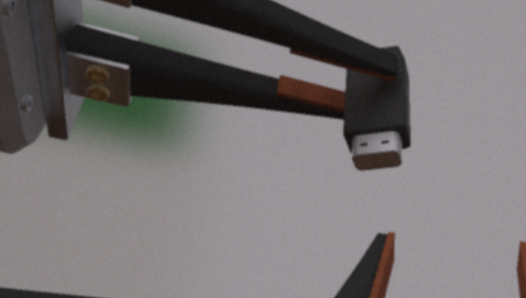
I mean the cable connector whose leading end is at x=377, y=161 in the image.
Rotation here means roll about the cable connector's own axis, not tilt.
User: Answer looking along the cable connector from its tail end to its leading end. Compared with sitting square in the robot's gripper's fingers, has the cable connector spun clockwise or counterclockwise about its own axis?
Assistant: clockwise
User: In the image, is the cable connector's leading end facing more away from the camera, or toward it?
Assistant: toward
